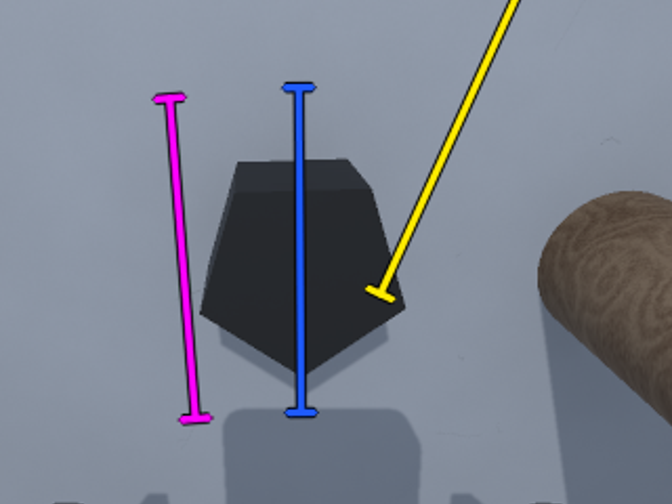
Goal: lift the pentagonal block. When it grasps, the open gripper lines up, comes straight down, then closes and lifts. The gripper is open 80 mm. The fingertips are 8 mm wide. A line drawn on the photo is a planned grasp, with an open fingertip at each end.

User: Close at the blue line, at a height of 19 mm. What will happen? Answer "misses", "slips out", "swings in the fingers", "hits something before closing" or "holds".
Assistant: holds
